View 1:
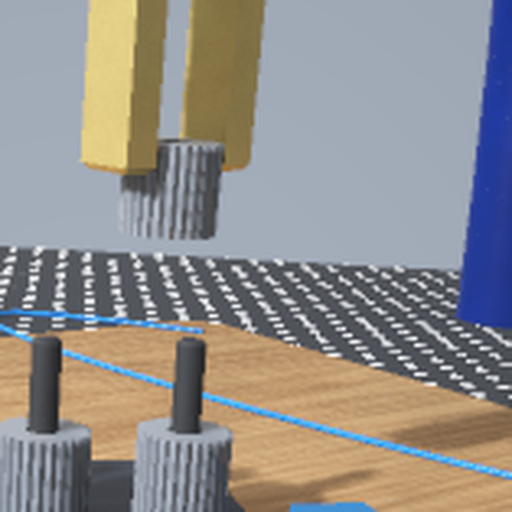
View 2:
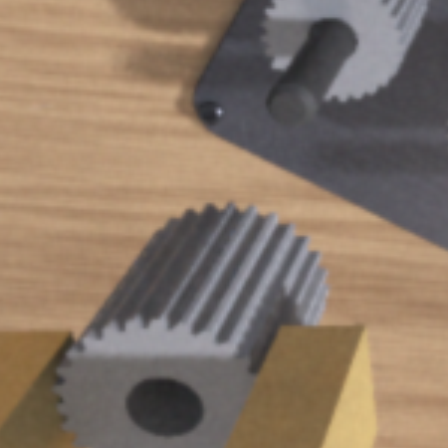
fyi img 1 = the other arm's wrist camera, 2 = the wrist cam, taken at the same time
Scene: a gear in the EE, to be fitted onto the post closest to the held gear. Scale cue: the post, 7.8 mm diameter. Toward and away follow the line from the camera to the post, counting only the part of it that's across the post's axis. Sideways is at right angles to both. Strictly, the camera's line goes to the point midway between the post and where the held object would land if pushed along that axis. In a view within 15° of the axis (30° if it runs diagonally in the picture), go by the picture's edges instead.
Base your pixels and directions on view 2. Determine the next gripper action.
Shift the gear 6 mm left and 10 mm toward the camera. Then push it straight on.
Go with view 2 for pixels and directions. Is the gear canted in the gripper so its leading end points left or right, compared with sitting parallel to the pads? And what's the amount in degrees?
0 degrees
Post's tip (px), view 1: (192, 339)
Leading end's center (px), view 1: (166, 232)
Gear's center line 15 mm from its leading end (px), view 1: (171, 173)
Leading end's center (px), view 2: (236, 279)
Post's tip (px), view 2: (288, 108)
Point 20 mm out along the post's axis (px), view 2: (242, 181)
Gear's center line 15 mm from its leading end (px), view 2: (192, 357)
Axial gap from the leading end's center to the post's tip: 26 mm
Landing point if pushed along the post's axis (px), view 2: (296, 172)
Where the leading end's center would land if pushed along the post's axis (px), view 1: (159, 330)
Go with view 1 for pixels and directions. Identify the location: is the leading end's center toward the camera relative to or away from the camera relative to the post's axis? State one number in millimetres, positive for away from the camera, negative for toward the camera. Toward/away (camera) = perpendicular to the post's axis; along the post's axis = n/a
8
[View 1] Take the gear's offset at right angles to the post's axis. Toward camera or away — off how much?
8 mm away from the camera.
